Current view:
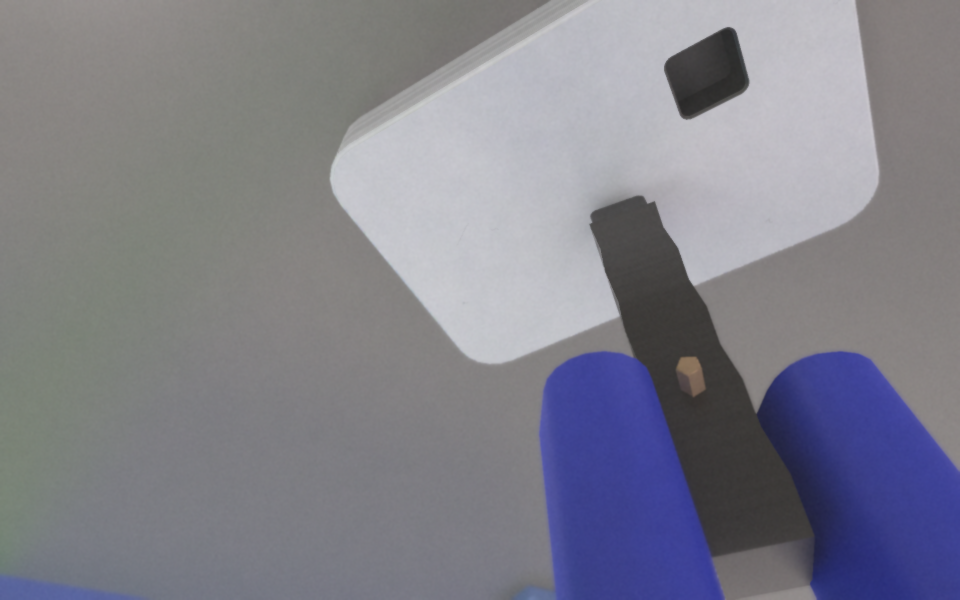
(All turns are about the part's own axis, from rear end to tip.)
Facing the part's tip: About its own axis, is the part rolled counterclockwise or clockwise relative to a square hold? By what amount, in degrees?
22° clockwise

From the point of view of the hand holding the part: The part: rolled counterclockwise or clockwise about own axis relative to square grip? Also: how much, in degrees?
22° counterclockwise

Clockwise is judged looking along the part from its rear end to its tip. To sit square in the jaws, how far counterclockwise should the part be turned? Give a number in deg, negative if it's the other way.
-22

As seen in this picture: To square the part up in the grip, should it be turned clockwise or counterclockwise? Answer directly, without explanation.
Clockwise
